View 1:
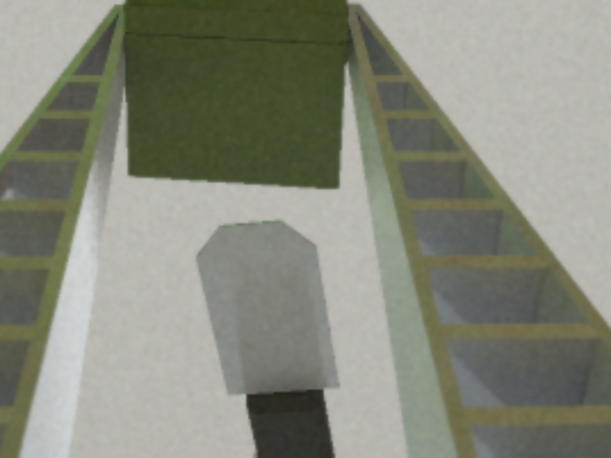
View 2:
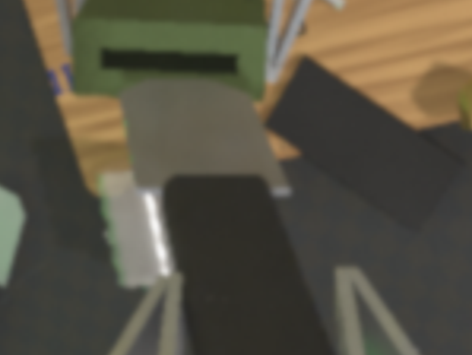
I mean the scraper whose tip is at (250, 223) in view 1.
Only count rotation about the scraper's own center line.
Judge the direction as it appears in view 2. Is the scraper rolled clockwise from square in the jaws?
Yes
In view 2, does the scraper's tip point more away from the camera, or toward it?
Away
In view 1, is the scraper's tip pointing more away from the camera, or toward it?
Toward
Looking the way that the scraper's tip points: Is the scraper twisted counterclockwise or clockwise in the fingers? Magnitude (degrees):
Clockwise, 6°
